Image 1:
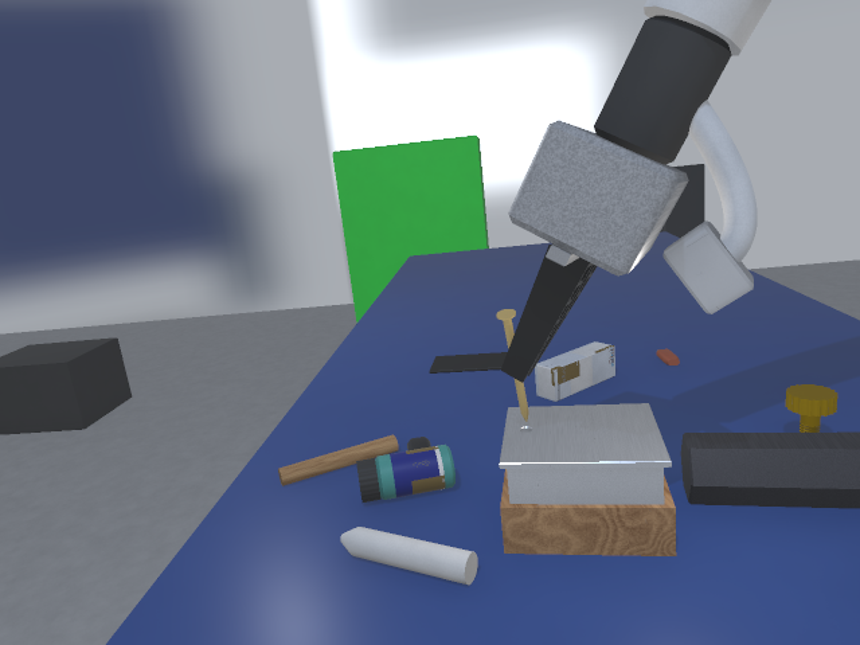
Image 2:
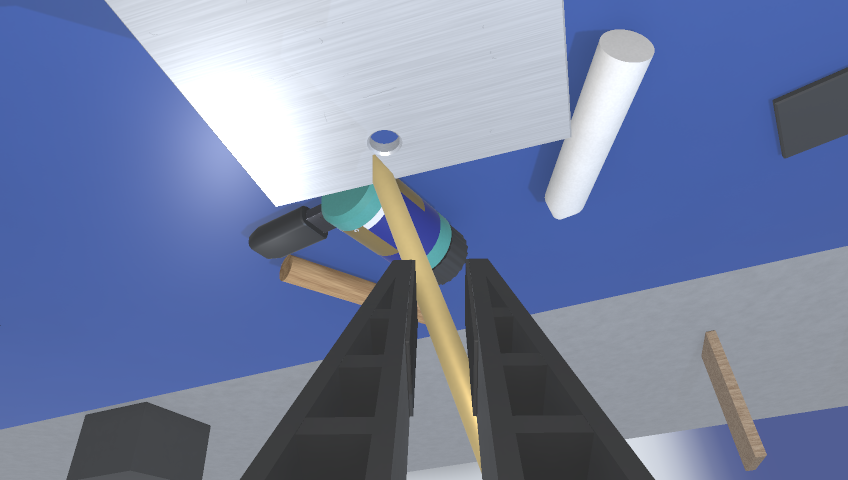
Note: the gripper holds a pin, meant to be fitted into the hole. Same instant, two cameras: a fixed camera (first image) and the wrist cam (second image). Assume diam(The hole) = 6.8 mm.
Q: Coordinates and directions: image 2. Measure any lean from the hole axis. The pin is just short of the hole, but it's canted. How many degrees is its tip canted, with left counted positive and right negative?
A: +15°

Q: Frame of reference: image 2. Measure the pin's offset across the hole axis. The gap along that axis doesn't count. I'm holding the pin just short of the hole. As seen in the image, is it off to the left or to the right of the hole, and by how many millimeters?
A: To the left, 2.4 mm
